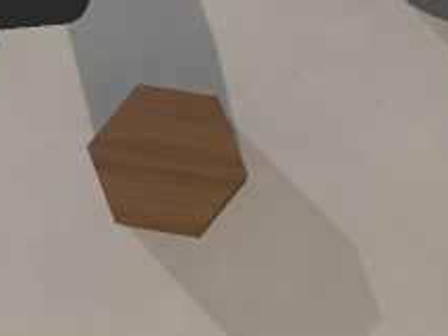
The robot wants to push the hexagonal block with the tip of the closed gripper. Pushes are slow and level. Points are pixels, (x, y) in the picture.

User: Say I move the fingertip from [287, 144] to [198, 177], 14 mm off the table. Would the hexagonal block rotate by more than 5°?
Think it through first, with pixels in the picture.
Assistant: In the picture, it goes mostly left.
The center of mass is at [170, 164].
The push's line passes below the center of mass.
Pushing left, below the center of mass, turns it clockwise.
Answer: Yes.
